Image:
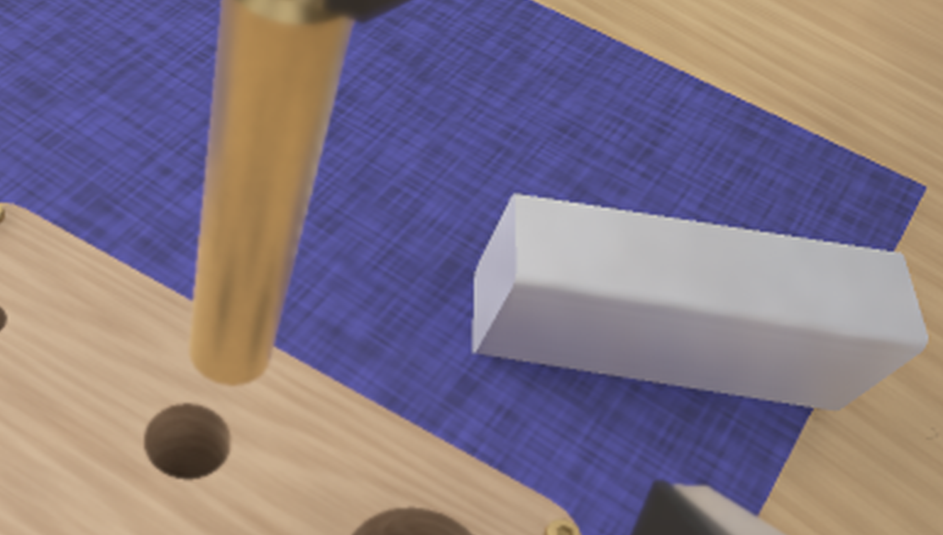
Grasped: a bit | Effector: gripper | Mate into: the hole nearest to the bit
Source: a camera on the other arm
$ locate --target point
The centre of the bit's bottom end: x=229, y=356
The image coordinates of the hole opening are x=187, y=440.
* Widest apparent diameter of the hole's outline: 88 px
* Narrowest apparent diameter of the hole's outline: 76 px
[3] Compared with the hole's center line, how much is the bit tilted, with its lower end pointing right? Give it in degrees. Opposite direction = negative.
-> -2
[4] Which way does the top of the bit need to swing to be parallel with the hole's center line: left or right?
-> Left
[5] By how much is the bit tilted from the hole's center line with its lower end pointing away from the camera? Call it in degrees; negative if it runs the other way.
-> -1
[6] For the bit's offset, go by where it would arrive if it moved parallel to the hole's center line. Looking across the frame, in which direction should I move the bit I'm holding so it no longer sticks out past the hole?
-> To the left.
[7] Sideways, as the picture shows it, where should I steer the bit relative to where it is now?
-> Further left
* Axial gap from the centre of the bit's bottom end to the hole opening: 24.8 mm
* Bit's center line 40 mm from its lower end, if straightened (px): x=254, y=111
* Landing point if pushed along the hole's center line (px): x=220, y=443
